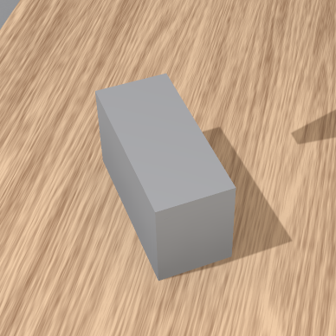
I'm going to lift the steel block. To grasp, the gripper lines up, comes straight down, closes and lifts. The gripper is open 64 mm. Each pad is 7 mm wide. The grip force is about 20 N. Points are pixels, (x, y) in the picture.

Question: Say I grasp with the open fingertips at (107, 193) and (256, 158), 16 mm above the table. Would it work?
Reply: Yes
